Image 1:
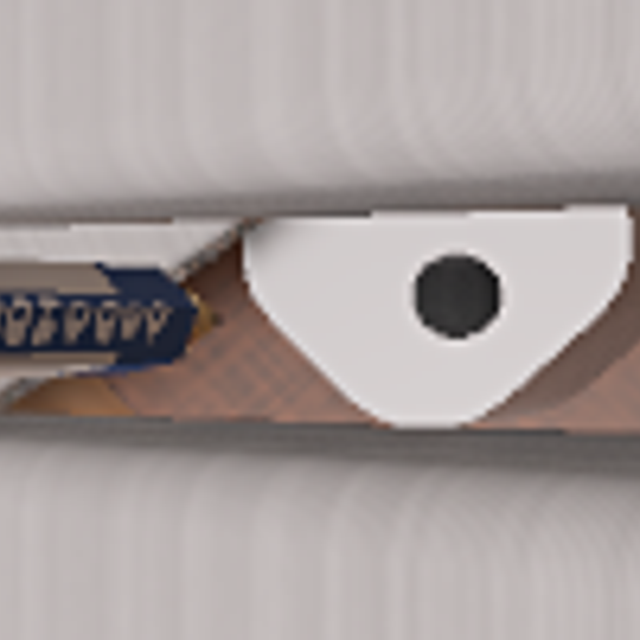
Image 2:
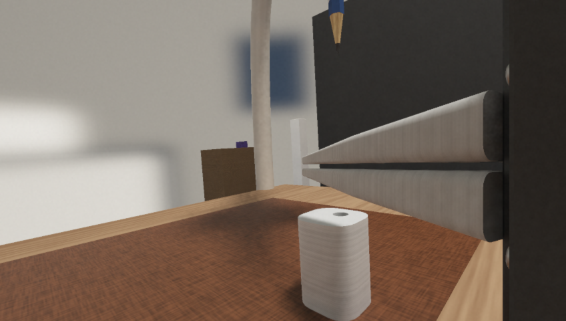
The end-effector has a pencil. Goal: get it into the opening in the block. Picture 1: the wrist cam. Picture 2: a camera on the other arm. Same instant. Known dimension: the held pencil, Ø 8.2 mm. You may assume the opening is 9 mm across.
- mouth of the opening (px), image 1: (456, 296)
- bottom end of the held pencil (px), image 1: (217, 320)
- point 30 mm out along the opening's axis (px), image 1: (391, 293)
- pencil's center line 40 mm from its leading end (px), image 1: (53, 320)
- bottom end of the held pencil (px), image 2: (338, 52)
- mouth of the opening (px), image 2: (340, 214)
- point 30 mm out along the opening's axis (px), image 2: (338, 161)
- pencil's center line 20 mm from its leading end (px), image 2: (336, 14)
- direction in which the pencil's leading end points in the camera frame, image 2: [0.06, 1.00, 0.07]
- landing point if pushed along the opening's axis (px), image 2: (345, 214)
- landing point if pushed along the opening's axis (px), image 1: (453, 320)
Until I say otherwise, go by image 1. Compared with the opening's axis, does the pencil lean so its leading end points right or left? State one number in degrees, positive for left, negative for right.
0
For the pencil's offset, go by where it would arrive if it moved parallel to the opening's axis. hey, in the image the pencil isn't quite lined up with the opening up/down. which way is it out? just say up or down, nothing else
down
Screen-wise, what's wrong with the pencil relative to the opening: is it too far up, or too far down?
It's too far down on the screen.
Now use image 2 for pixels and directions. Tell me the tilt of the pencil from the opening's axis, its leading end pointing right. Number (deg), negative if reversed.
0
